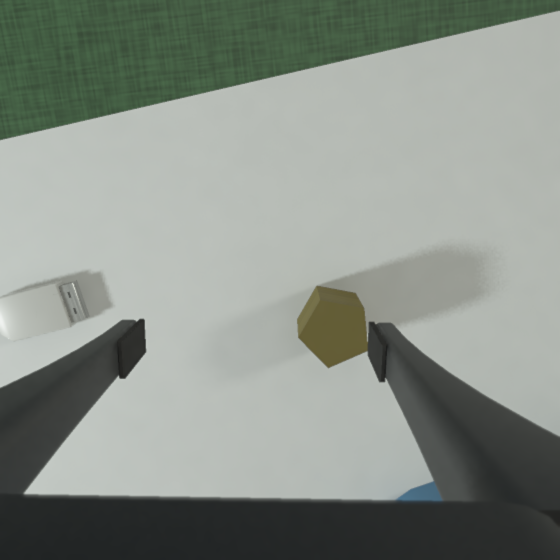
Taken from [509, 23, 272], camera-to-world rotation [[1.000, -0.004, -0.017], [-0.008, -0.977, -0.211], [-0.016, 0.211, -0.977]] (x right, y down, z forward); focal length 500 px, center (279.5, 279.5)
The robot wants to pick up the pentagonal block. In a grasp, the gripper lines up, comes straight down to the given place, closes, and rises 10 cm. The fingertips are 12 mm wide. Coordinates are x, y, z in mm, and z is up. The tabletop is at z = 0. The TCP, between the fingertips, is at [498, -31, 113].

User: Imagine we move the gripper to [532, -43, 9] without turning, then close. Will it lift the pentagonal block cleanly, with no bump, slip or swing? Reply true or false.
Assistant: true

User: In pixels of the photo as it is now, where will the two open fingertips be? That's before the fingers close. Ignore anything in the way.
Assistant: [263, 294] and [400, 296]

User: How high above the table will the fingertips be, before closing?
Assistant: 9 mm
